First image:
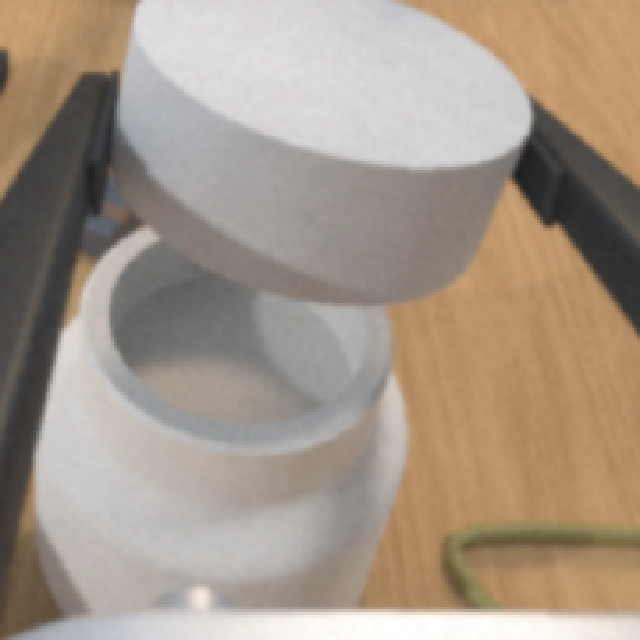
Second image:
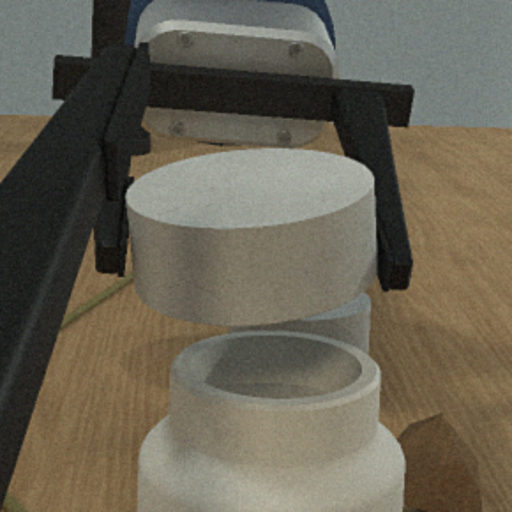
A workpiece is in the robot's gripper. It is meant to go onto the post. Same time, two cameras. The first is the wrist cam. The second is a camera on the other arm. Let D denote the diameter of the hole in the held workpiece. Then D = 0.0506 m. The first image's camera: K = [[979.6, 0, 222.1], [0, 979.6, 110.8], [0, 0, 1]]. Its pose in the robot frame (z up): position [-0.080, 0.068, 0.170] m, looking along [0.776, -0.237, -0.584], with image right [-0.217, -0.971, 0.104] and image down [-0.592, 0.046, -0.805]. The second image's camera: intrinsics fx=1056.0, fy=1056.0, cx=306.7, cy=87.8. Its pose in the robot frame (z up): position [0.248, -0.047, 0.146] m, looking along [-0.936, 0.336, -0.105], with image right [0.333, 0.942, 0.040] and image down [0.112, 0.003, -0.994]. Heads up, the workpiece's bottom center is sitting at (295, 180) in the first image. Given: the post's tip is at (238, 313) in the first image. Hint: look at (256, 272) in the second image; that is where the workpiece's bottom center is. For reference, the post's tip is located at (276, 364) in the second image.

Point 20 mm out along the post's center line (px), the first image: (254, 219)
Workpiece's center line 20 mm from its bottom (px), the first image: (331, 61)
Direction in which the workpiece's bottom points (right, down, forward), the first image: [-0.21, 0.85, 0.48]
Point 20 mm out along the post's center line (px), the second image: (279, 281)
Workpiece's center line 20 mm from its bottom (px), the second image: (250, 189)
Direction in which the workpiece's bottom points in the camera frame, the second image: [0.05, 0.97, 0.23]
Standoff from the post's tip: 2.4 cm
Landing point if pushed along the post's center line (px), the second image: (252, 372)
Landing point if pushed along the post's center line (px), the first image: (273, 292)
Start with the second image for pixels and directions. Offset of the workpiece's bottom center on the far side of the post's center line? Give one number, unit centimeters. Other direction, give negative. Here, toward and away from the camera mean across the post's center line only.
-0.6
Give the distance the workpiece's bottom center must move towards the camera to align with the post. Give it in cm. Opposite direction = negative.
-0.6
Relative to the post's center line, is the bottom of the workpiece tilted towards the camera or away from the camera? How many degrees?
Away, 7°
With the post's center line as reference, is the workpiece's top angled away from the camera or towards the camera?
Towards
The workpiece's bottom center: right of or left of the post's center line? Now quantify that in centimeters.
Left, 0.5 cm
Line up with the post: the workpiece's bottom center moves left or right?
Right
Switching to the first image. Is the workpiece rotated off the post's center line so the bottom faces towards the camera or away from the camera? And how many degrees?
Towards, 7°
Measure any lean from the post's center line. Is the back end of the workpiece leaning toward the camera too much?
No
